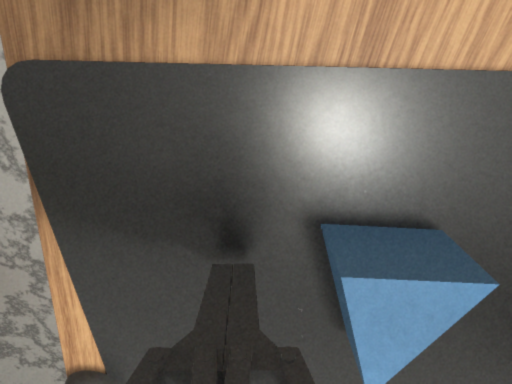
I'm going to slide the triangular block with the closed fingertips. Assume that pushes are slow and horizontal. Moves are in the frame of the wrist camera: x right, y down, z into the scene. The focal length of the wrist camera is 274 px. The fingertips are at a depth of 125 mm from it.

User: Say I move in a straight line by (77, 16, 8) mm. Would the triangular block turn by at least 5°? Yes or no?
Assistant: Yes

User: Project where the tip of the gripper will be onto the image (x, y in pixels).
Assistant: (392, 298)

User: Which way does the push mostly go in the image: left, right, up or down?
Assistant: right

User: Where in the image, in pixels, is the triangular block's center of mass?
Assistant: (382, 294)
